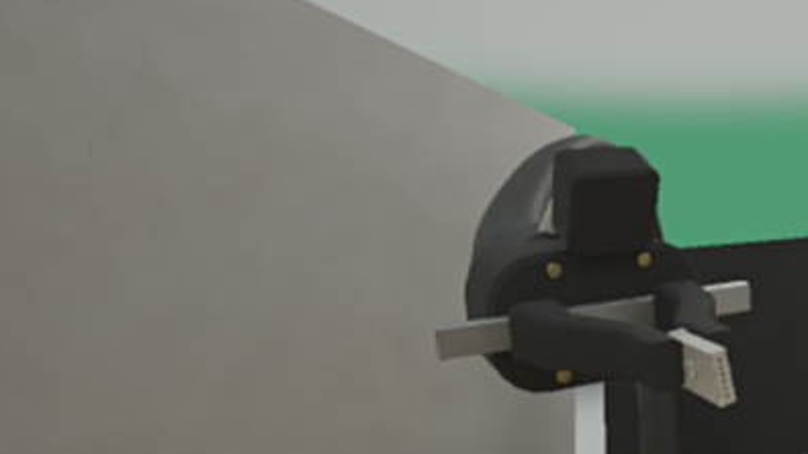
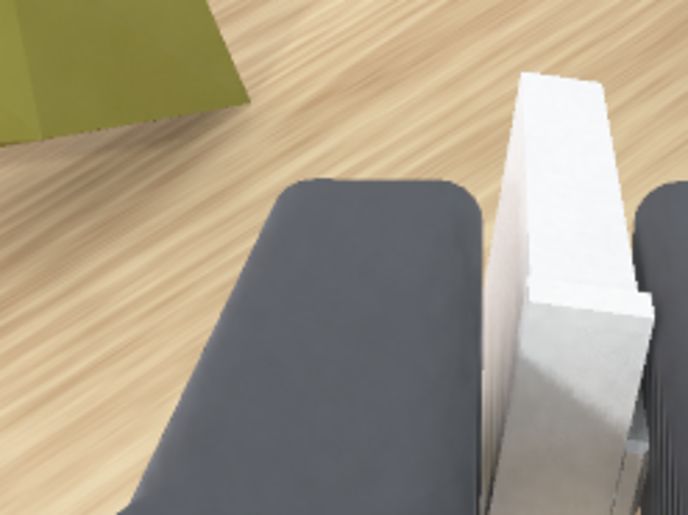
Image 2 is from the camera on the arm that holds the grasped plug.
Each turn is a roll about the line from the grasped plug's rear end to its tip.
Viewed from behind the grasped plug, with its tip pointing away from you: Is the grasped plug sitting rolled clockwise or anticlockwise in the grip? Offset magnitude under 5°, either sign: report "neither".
Clockwise
